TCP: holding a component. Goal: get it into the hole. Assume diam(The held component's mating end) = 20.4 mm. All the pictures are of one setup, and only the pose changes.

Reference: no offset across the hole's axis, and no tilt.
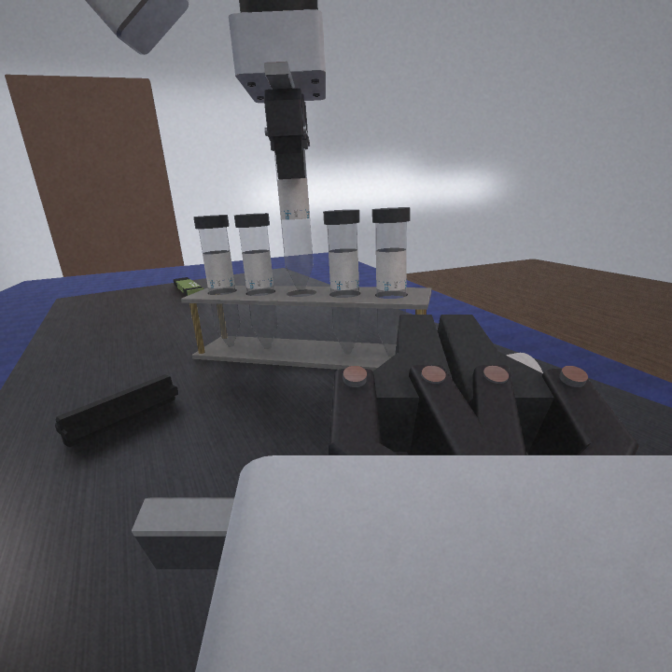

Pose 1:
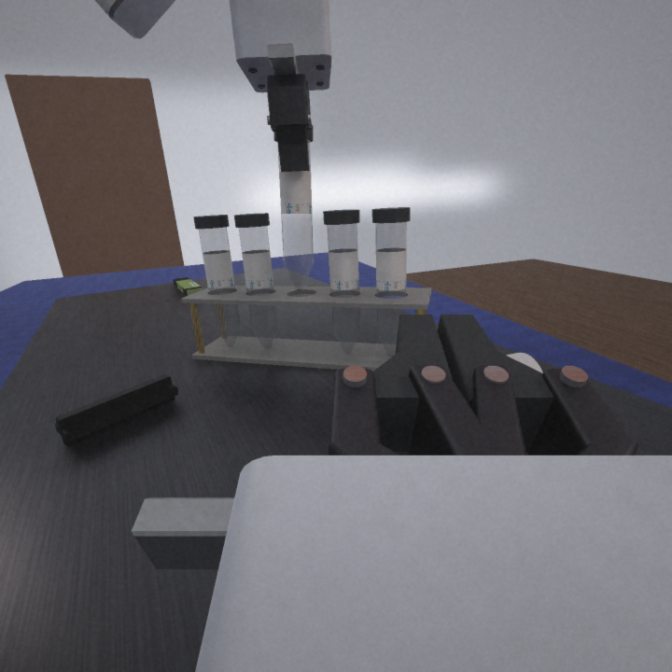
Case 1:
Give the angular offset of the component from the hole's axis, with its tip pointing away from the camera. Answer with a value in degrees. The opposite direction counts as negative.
-2
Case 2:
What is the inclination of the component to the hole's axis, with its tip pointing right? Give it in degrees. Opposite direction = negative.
-3
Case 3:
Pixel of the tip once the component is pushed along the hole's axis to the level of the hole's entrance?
(300, 298)
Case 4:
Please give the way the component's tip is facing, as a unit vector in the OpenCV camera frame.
[0.01, 0.95, 0.30]
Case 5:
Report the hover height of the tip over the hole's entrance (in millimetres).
5.9

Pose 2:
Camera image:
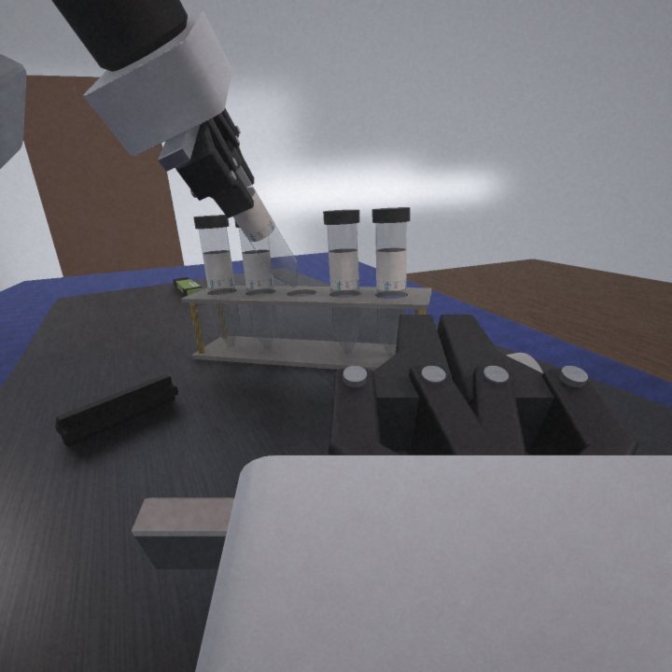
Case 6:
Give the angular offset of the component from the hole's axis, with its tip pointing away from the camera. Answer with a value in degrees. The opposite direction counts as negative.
28
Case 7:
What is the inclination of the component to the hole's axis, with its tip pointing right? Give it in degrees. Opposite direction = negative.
22
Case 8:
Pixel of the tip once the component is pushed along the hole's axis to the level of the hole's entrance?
(296, 292)
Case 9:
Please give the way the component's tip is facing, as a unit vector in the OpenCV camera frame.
[0.35, 0.60, 0.72]
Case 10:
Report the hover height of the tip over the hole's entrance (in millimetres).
5.5
